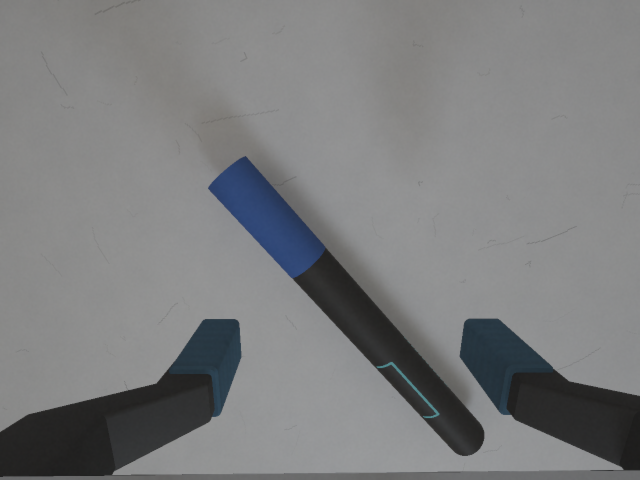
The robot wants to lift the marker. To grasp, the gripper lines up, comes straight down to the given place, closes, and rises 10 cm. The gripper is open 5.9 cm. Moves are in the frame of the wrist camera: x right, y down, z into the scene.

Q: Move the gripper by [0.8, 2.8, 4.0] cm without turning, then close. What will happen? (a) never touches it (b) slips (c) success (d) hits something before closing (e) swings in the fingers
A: d

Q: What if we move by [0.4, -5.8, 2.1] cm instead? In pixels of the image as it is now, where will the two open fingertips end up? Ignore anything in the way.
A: [267, 144] and [444, 146]

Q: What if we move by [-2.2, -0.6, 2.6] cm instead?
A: [196, 300] and [366, 300]
